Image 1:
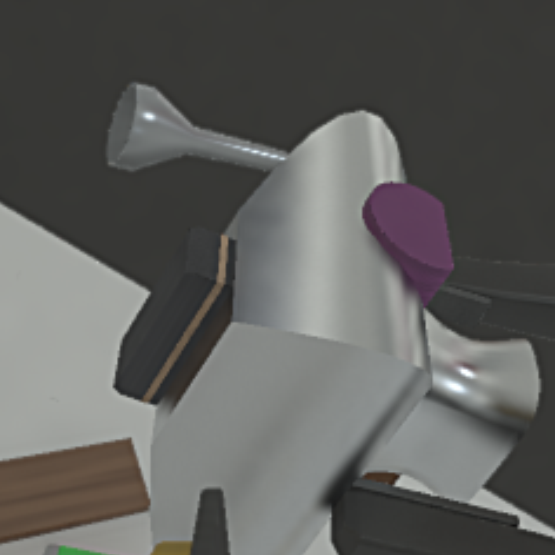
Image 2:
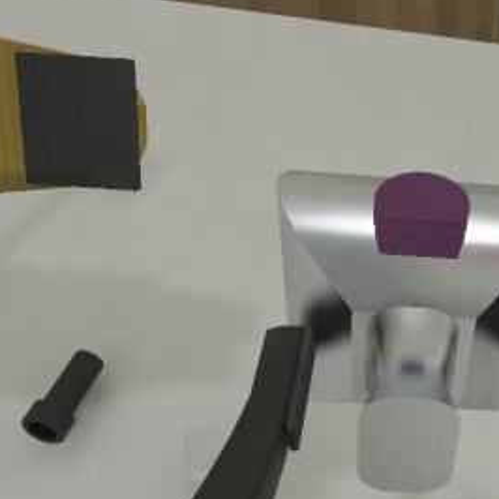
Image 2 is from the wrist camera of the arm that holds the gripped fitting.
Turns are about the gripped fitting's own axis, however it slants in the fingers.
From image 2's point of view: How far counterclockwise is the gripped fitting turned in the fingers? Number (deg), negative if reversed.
-5

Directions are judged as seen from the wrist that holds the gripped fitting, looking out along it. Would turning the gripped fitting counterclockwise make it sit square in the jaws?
yes
